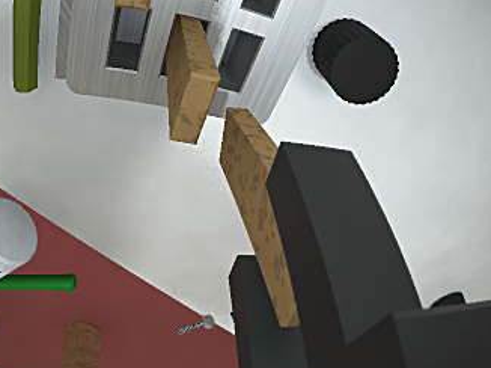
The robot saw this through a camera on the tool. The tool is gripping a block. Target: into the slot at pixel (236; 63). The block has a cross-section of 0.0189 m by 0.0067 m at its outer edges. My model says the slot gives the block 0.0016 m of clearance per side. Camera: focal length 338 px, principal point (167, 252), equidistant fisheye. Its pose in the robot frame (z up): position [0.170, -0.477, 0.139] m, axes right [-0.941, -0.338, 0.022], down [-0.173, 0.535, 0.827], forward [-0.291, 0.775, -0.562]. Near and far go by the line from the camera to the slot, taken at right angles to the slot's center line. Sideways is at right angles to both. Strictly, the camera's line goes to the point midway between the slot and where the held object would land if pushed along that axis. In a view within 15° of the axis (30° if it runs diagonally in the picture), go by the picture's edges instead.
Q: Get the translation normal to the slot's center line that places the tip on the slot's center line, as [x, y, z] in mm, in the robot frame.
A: [3.9, -17.5, 0.0]

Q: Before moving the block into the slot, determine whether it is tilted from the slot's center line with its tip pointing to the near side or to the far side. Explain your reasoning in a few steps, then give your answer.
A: Tip at (232, 134)
30 mm back along its center line: (259, 183)
If it were straight, that would be at (249, 203)
The difference has a component of 14.6 px to the near side
At about 2.66 px/mm, that's 14.6 / 2.66 = 5.5 mm
Its tail end leans asin(5.5 / 30) = 11° that way, so its tip points to the far side
Answer: Far side

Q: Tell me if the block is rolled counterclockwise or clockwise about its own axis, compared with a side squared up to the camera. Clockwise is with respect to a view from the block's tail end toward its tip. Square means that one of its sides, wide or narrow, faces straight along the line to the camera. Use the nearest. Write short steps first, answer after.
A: Across its tip, its midline runs from (224, 134) to (240, 135)
Square to the camera, that would run from (225, 138) to (239, 130)
So it's rolled about 36° clockwise
Answer: Clockwise

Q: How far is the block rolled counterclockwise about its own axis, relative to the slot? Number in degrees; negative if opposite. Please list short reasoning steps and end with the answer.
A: Across its tip, its midline runs from (224, 134) to (240, 135)
Matched to the slot, that would run from (224, 132) to (239, 136)
So it's rolled about 10° counterclockwise
Answer: 10

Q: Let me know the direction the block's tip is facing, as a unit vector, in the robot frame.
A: [-0.03, 0.22, -0.97]

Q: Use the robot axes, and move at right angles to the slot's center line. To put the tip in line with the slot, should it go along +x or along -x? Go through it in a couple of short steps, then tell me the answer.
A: Move right ≈ 9.2 mm, along [-0.73, -0.69, 0.00]
Move to the far side ≈ -15.4 mm, along [-0.69, 0.73, 0.00]
x: 9.2 × -0.73 + -15.4 × -0.69 = 3.9 mm
Answer: +x

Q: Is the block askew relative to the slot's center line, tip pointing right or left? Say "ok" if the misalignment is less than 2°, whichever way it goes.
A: Left

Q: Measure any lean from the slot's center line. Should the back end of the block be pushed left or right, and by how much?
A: Left, 8°

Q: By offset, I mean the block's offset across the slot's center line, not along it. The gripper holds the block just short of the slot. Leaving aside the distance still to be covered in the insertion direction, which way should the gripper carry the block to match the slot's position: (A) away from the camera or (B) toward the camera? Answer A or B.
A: B

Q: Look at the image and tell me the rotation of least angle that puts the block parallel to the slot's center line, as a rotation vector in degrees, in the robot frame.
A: [-13, -2, 0]

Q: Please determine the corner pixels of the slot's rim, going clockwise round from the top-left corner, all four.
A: (233, 29), (262, 38), (239, 93), (212, 87)

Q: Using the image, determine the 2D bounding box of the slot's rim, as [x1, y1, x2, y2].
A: [212, 29, 262, 93]

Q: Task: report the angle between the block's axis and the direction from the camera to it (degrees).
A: 27

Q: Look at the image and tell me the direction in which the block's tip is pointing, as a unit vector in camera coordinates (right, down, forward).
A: [-0.07, -0.68, 0.73]

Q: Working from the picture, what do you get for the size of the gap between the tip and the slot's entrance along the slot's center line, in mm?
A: 16.8

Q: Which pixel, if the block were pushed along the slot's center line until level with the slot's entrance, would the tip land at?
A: (224, 107)
